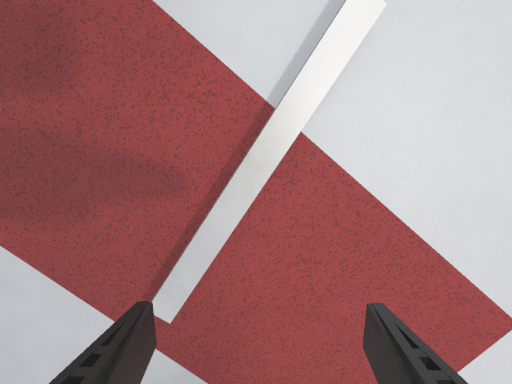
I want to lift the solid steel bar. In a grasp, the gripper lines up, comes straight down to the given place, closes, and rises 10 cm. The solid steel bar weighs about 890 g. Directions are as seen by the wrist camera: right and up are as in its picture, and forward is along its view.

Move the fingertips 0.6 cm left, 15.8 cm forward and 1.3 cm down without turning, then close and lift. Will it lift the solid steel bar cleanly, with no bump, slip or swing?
No

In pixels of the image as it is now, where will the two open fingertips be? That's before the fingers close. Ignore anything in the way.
[210, 257] and [288, 257]

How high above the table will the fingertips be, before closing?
1.2 cm
